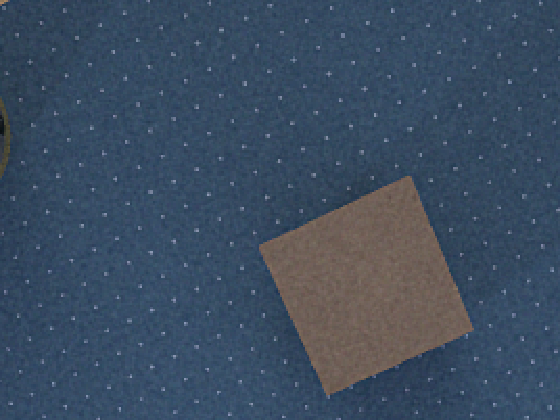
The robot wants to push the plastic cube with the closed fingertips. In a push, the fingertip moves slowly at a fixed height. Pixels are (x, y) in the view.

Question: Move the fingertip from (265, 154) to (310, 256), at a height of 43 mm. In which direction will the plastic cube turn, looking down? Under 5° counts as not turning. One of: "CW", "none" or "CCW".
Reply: CCW
